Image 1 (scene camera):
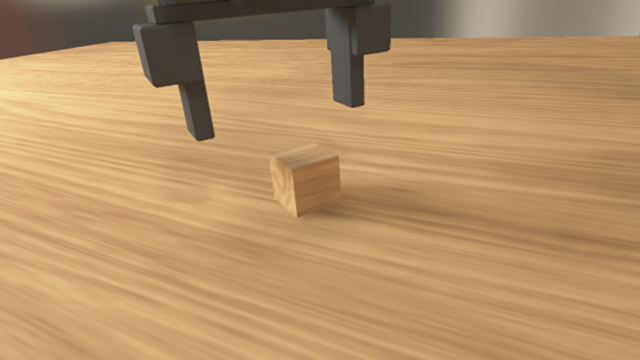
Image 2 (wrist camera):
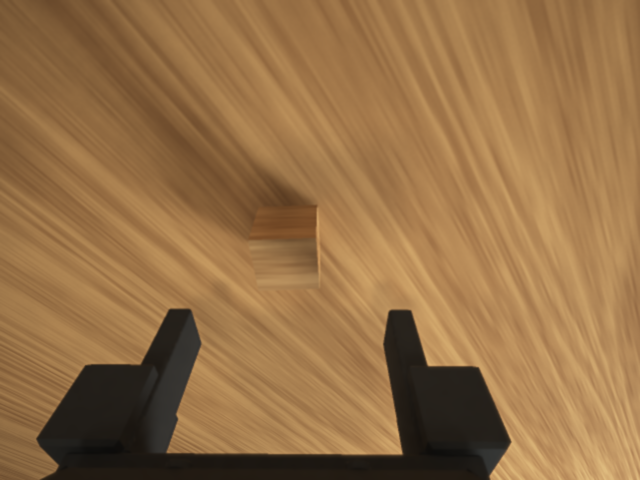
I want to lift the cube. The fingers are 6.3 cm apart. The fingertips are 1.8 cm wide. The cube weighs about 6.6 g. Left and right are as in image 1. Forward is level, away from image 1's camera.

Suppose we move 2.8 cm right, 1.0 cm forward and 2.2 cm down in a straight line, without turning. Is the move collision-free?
No.
